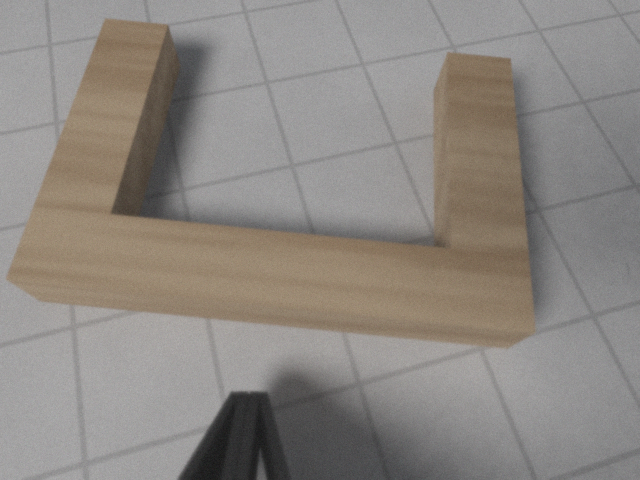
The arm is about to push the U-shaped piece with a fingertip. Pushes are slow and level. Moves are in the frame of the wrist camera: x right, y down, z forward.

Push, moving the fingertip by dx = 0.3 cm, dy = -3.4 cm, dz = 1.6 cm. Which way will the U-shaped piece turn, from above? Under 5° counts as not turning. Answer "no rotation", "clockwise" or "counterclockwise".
no rotation
